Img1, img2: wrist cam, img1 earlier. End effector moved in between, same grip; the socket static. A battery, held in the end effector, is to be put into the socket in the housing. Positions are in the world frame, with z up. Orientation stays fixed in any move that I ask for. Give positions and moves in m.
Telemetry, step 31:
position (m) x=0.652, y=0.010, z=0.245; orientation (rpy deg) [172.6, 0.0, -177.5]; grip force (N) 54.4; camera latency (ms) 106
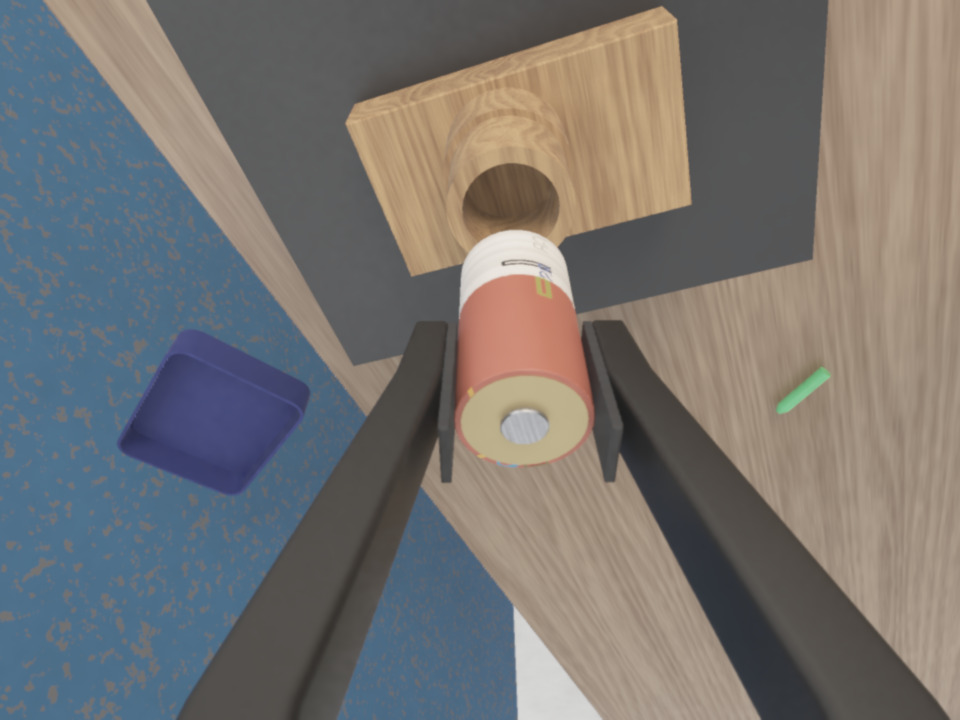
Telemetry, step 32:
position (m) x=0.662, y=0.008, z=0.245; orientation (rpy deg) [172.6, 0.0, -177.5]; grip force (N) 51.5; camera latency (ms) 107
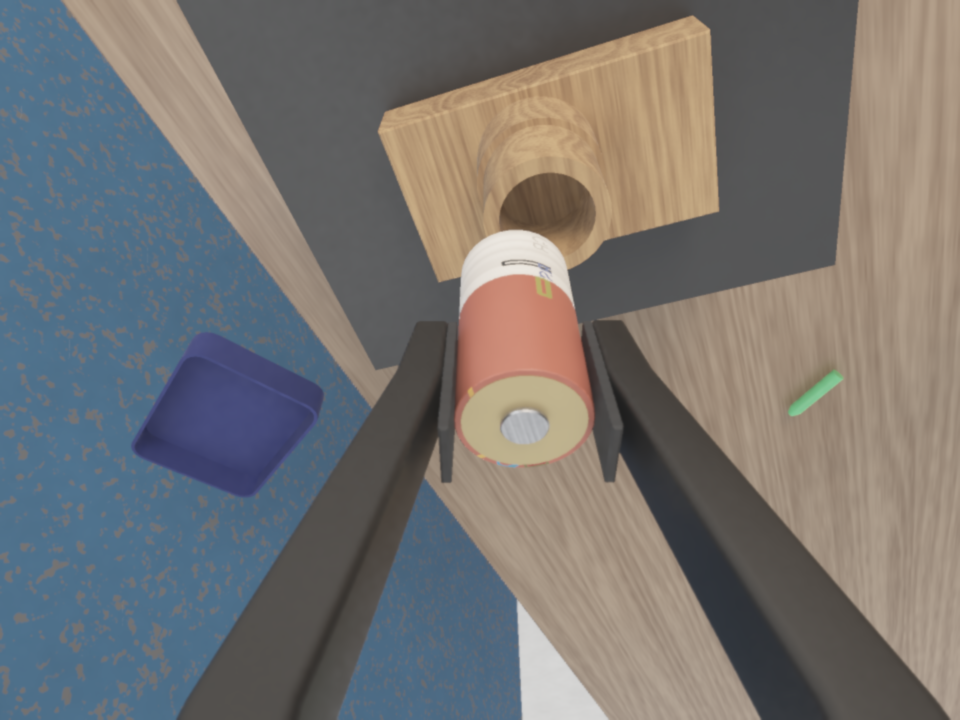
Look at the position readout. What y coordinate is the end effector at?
0.008
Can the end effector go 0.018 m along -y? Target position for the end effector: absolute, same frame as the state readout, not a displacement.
x=0.662, y=-0.010, z=0.245
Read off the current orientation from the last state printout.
[172.6, 0.0, -177.5]
